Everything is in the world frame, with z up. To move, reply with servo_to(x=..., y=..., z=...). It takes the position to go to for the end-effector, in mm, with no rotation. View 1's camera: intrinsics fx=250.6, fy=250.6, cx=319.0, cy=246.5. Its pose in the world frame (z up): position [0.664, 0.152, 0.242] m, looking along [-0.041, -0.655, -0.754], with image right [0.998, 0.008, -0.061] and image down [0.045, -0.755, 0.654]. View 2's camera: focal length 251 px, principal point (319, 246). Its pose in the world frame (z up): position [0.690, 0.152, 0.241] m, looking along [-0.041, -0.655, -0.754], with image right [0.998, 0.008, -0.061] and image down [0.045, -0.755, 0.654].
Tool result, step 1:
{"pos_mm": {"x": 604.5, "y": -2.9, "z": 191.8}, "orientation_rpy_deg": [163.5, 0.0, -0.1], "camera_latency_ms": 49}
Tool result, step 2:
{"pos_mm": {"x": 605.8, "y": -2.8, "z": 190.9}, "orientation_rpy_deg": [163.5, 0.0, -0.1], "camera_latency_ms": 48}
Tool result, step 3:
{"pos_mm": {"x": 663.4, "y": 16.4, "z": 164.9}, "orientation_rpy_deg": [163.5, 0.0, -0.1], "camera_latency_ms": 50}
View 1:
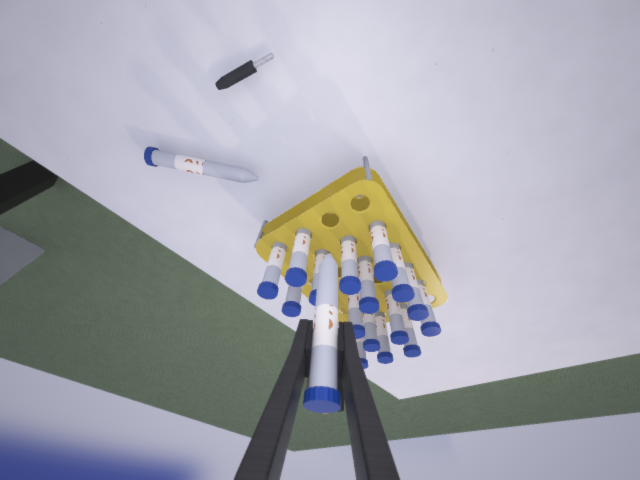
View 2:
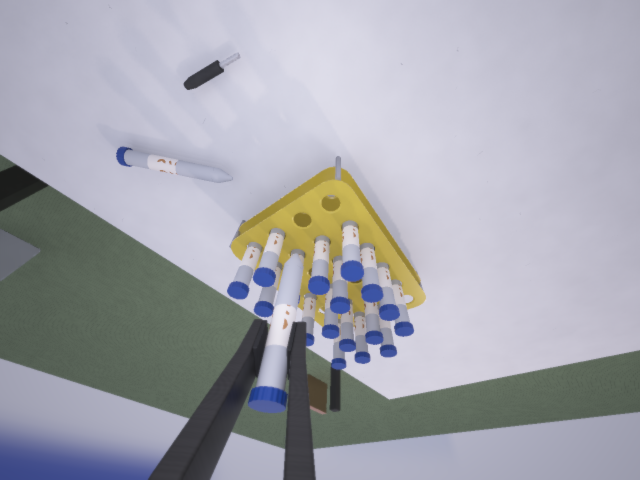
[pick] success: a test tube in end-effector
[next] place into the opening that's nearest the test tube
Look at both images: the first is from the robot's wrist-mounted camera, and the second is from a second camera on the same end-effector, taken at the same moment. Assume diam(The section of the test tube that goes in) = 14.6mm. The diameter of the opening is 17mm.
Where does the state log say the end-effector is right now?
{"x": 663.4, "y": 16.4, "z": 164.9}
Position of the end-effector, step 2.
{"x": 605.8, "y": -2.8, "z": 190.9}
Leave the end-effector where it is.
servo_to(x=663.4, y=16.4, z=164.9)
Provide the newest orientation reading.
[163.5, 0.0, -0.1]
